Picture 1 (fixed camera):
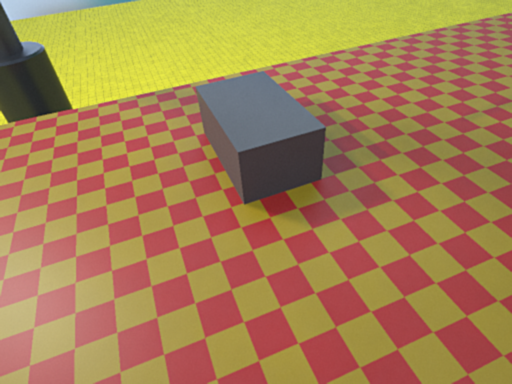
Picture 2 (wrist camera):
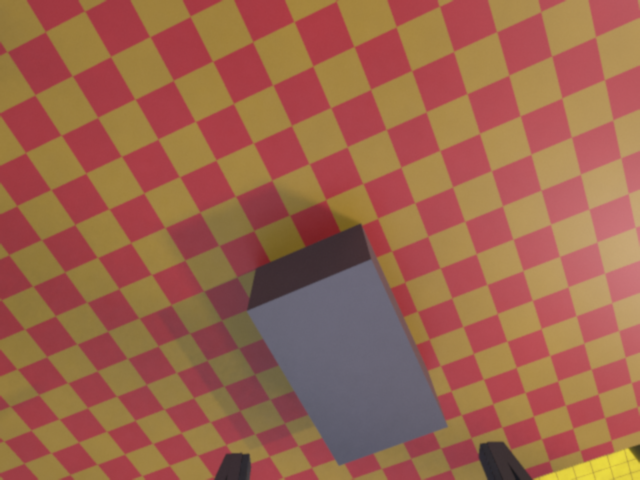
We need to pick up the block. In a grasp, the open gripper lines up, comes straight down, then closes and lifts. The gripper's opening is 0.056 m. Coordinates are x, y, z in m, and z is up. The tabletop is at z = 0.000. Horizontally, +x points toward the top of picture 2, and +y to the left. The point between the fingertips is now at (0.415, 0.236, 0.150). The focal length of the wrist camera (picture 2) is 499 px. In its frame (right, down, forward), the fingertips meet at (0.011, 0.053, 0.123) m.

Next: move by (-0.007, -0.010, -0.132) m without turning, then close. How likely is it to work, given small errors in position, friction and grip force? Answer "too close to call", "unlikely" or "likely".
unlikely
